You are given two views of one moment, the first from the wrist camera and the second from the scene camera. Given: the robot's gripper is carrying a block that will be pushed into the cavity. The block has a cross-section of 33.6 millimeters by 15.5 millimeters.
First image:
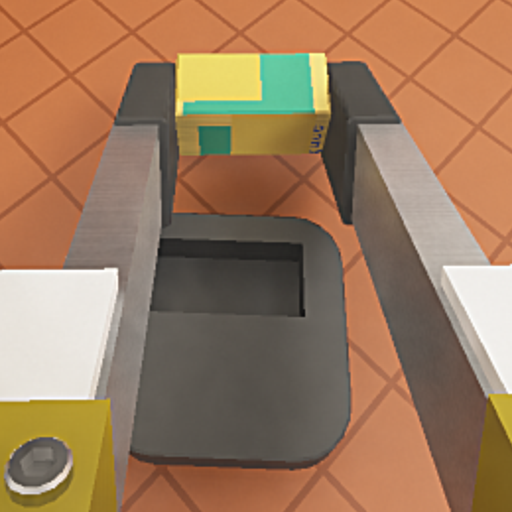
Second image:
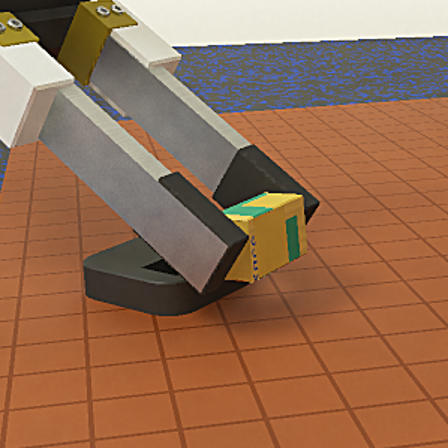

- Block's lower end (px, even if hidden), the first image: (249, 126)
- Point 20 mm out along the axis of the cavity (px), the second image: (186, 204)
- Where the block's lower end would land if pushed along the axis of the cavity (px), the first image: (248, 136)
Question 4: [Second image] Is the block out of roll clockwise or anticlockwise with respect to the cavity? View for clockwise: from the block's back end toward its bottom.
Anticlockwise
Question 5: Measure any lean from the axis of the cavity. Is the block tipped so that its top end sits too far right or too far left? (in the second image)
left
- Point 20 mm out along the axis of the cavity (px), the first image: (225, 239)
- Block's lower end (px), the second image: (262, 265)
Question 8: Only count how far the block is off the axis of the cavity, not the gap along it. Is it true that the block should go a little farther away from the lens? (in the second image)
Yes
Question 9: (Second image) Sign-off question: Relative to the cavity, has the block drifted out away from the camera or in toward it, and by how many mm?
In toward the camera, 26.0 mm
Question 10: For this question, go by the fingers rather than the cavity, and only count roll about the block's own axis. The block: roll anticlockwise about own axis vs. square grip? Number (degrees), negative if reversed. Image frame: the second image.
0.0
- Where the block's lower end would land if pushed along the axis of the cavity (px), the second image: (262, 278)
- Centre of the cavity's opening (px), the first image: (225, 276)
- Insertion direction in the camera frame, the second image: [0.04, 0.95, 0.30]
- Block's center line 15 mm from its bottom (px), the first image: (251, 95)
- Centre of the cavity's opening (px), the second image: (190, 257)
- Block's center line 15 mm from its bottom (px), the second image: (258, 222)
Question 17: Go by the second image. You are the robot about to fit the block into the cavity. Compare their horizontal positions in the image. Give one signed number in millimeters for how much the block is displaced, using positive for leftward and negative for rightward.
-24.9 mm
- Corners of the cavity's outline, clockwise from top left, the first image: (150, 237), (302, 243), (304, 317), (142, 311)
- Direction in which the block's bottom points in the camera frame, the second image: [0.09, 0.96, 0.25]
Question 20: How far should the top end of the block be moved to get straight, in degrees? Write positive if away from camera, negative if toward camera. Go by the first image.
+3.9°
